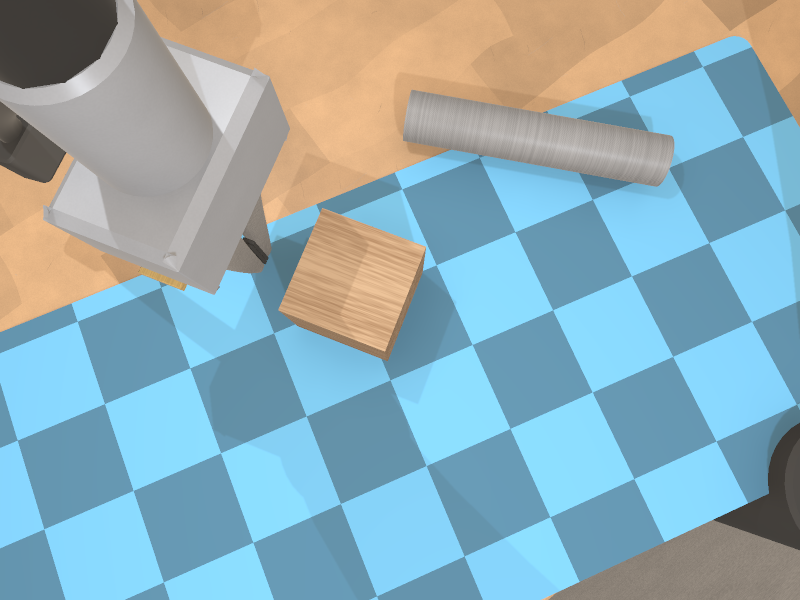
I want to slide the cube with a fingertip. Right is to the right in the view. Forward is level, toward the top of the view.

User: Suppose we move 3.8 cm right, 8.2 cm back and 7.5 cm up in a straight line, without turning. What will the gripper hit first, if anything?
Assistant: The cube
